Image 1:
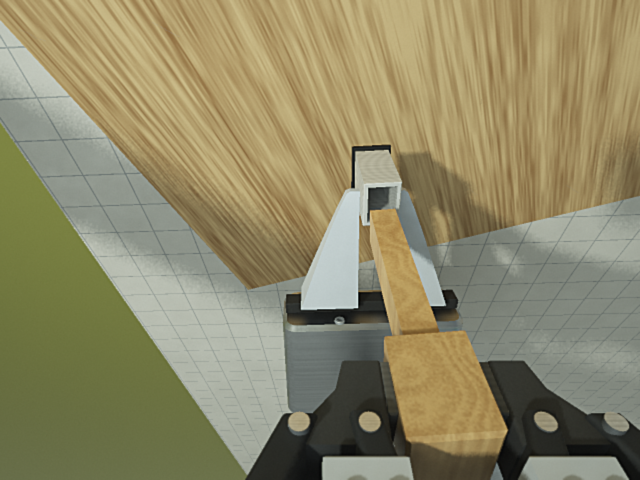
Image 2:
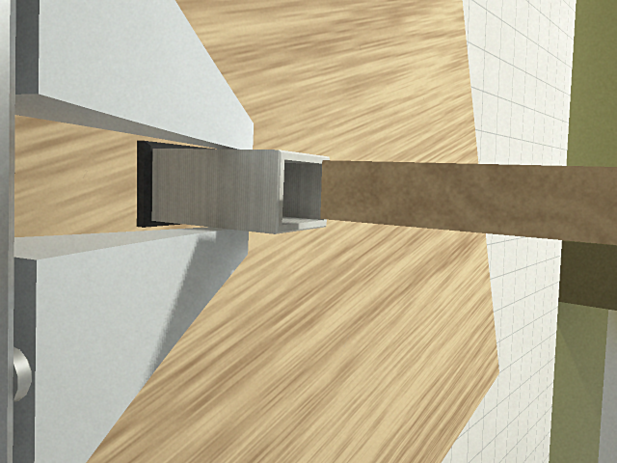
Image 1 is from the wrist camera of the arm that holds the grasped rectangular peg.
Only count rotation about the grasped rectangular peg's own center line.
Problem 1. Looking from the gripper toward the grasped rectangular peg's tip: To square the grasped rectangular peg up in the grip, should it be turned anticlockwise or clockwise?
clockwise
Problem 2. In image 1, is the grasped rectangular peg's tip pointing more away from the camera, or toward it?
away
